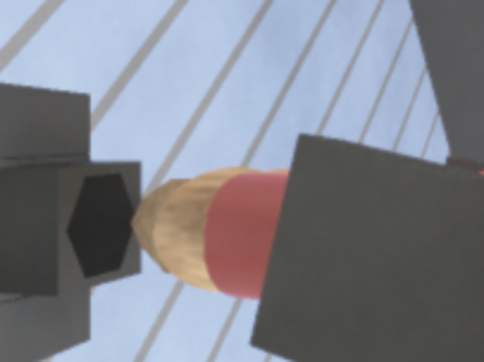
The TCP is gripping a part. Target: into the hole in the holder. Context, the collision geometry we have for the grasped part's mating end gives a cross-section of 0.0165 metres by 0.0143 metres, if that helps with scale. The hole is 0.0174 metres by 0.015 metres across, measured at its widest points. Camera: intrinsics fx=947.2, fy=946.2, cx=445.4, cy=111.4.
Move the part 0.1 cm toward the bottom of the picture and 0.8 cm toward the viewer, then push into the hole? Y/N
No. Tilt the part's tail end 2 degrees toward the top of the picture and 15 degrees away from the viewer, pivoting on its tip. Turn it 5 degrees anticlockwise, as seen from its tail end. Then make that move, and push it straight in.
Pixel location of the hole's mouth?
(103, 224)
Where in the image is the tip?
(152, 222)
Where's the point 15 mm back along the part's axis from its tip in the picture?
(222, 228)
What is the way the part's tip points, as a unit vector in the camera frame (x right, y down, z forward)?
[-0.86, 0.00, 0.51]
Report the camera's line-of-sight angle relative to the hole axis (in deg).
55
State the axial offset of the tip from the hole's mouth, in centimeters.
0.3
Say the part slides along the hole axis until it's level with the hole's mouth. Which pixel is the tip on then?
(136, 221)
